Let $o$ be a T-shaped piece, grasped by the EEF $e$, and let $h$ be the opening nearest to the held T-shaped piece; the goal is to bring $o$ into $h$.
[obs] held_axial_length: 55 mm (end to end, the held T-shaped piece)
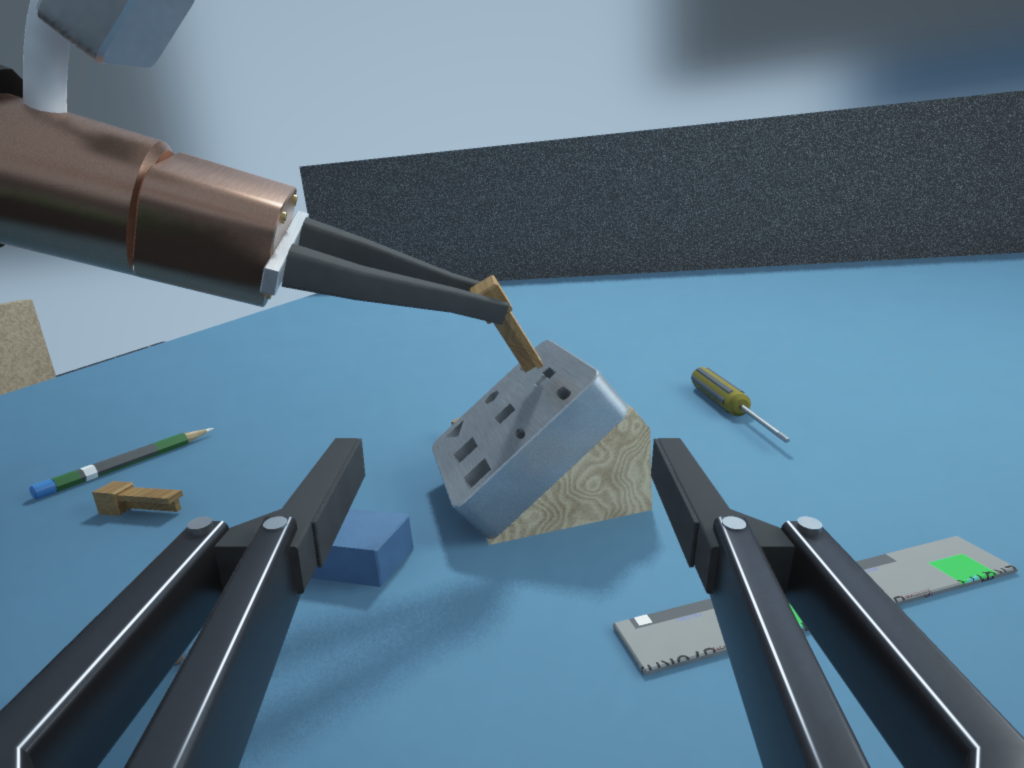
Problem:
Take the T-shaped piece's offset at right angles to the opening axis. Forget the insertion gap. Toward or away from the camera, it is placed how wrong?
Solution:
Too far away from the camera
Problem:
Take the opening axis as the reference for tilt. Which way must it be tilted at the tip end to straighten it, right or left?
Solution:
right
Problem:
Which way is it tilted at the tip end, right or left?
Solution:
left
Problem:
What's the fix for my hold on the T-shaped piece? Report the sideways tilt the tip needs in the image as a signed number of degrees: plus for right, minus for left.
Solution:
8°
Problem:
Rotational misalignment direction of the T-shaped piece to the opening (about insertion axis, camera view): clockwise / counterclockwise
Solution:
clockwise
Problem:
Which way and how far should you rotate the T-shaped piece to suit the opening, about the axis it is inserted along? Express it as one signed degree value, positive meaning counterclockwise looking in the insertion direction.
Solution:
+12°
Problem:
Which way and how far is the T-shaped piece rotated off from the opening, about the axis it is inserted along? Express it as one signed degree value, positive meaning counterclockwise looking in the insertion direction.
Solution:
-12°
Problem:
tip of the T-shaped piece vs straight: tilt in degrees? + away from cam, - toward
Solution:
+8°
